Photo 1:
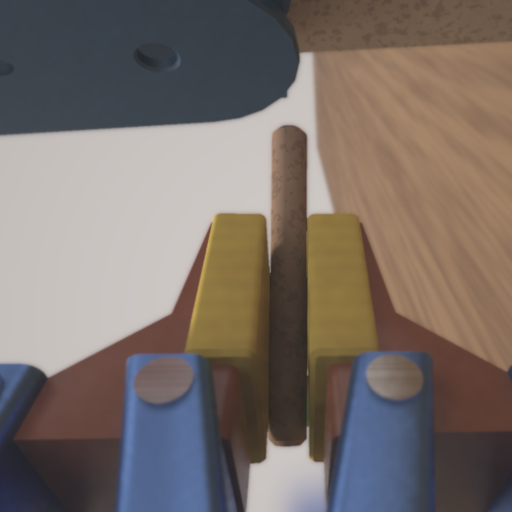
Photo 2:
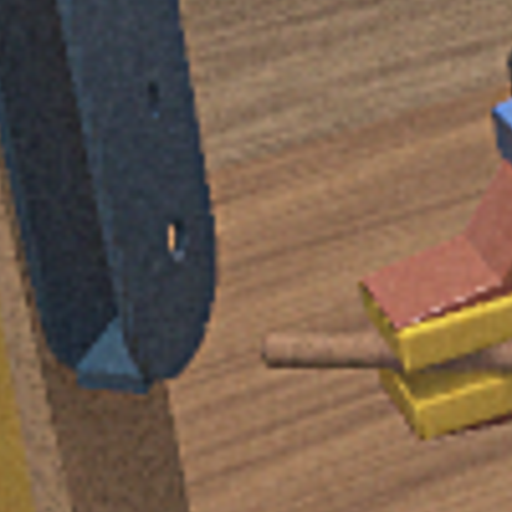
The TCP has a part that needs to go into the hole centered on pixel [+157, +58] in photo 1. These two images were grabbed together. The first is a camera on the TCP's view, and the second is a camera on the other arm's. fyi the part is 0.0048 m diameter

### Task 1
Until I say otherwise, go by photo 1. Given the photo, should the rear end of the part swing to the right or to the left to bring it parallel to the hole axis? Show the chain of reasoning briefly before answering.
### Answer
Tip at [289, 130]
30 mm back along its center line: [288, 352]
If it were straight, that would be at [309, 351]
The difference has a component of 20.7 px to the left
At about 7.86 px/mm, that's 20.7 / 7.86 = 2.6 mm
Its rear end leans asin(2.6 / 30) = 5° that way, so its tip points to the right
Answer: right
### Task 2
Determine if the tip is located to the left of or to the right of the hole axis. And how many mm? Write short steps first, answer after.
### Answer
Tip at [289, 130], hole at [157, 58]
Gap along the axis ≈ 11.2 mm
Pushed straight in, it lands at [282, 55]
Its miss has a component of 126.0 px to the right
Scale that way ≈ 7.45 px/mm
Offset = 126.0 / 7.45 = 16.9 mm
Answer: right, 16.9 mm
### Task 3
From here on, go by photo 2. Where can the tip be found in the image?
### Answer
[266, 350]
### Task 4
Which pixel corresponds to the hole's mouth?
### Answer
[177, 237]
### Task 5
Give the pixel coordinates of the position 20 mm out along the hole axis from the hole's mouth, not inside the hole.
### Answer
[311, 249]
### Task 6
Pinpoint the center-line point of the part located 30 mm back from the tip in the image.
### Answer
[464, 353]
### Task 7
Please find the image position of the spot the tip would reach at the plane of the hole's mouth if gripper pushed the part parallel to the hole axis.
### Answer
[193, 343]
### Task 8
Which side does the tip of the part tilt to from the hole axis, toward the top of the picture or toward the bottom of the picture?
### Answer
down
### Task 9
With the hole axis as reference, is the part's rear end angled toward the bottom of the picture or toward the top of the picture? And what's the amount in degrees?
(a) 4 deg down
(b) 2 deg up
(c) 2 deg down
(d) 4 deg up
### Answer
d
